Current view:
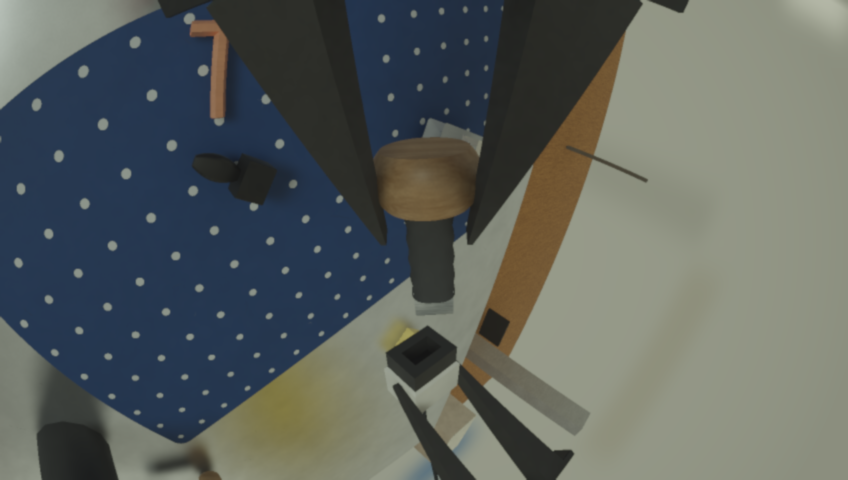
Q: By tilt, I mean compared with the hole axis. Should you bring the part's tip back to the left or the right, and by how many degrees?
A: The left, 3.0°
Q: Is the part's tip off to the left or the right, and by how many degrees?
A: The right, 3.0°
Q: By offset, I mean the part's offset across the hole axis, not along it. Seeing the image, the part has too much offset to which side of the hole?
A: The right
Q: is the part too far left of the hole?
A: no
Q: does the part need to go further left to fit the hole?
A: yes
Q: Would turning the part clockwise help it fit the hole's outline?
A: No.
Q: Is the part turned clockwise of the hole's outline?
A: Yes.
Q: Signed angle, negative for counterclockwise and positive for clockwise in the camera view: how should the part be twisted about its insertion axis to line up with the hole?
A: -42.9°
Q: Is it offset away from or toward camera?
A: Away
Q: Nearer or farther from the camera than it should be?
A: farther
